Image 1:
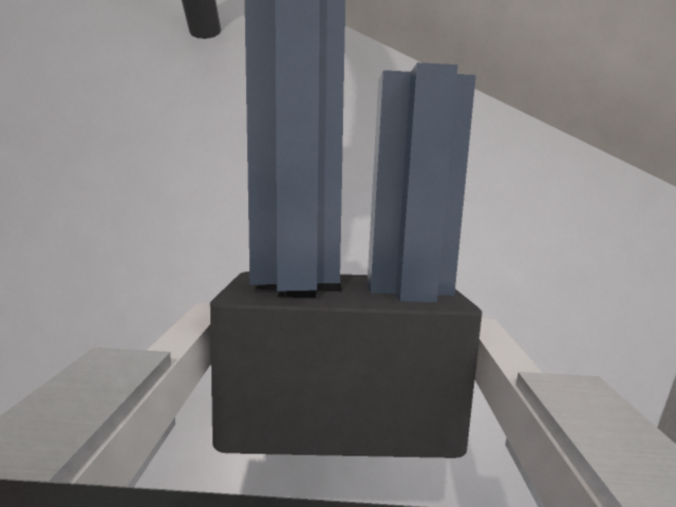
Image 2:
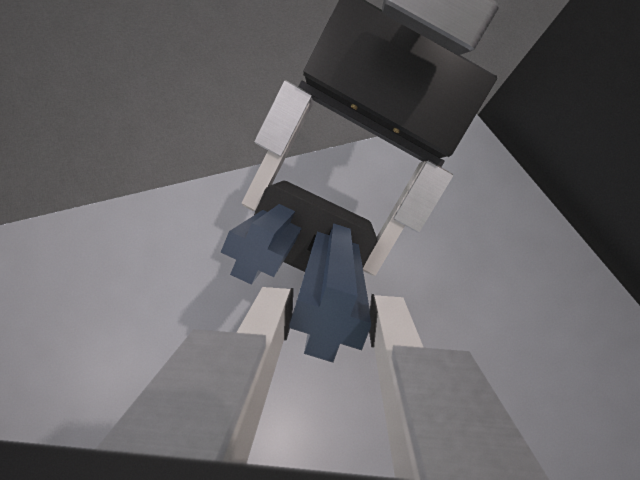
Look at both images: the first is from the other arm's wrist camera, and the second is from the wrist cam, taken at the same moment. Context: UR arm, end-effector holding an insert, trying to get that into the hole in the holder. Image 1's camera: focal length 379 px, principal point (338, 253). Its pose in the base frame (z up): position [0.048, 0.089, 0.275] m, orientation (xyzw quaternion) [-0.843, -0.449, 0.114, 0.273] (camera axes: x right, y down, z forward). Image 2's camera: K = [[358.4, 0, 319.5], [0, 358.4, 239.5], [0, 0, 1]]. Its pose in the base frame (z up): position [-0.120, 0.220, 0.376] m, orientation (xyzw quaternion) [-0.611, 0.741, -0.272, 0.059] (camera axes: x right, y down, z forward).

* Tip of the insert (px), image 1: (294, 279)
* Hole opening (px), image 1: (299, 285)
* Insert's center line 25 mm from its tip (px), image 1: (294, 212)
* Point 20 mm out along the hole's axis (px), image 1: (301, 234)
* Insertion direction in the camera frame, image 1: [-0.04, 0.98, 0.17]
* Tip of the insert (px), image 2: (335, 246)
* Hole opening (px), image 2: (330, 251)
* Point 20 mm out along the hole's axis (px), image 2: (328, 258)
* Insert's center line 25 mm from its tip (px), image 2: (334, 256)
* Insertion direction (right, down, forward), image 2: [0.07, -0.23, 0.97]
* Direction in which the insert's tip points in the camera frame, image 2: [0.06, -0.25, 0.97]
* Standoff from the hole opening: 4 mm
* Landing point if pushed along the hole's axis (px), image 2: (335, 244)
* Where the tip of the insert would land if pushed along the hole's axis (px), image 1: (294, 289)
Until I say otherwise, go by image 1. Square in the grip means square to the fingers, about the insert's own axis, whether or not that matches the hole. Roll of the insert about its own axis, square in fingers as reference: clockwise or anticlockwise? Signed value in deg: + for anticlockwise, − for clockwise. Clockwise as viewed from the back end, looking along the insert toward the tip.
-14
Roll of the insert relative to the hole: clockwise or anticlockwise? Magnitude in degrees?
8° anticlockwise
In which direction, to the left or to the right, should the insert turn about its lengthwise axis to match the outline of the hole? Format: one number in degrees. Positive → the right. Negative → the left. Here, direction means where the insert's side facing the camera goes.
-8
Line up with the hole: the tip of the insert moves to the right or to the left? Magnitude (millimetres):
2 mm right
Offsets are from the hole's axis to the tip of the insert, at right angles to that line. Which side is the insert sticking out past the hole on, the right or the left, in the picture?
left
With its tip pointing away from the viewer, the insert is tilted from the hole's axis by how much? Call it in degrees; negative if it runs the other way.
-1
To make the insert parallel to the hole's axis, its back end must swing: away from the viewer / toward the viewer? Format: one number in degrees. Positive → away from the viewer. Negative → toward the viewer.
-1
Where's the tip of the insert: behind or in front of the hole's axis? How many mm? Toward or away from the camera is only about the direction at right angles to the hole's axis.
6 mm in front
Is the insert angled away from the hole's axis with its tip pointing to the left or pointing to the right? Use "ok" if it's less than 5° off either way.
ok
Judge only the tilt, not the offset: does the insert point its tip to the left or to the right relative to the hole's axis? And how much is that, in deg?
1° right
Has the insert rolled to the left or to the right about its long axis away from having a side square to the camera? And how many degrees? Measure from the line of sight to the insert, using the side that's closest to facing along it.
3° right
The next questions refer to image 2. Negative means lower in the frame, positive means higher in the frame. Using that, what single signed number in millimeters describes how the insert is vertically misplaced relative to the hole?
+5 mm
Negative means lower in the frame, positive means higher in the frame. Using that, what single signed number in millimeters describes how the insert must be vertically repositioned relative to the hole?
-5 mm
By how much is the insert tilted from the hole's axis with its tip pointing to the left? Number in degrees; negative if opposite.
1
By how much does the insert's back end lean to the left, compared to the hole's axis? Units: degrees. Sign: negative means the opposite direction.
-1
